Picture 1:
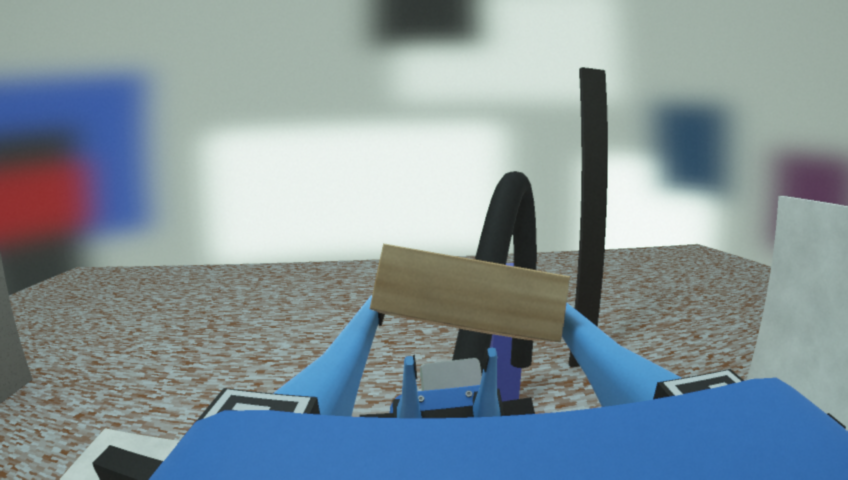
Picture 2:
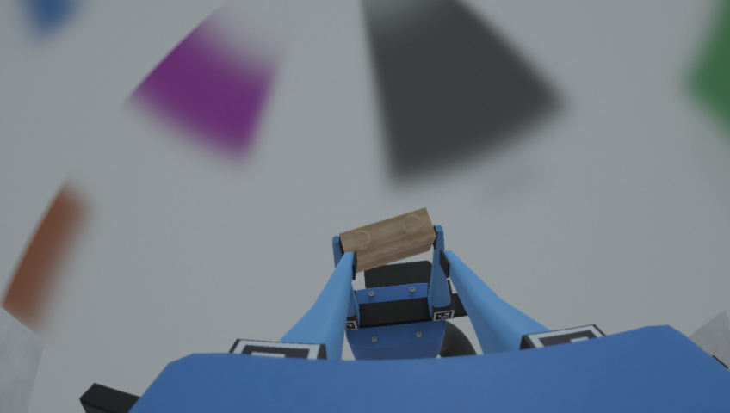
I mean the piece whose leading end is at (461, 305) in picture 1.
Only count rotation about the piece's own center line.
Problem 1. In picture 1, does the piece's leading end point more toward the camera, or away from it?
Away
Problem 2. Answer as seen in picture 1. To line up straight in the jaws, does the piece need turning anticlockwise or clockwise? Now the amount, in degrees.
11° anticlockwise
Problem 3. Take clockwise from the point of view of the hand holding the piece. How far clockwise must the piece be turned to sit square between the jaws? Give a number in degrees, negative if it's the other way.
-11
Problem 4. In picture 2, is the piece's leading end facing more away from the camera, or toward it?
Toward
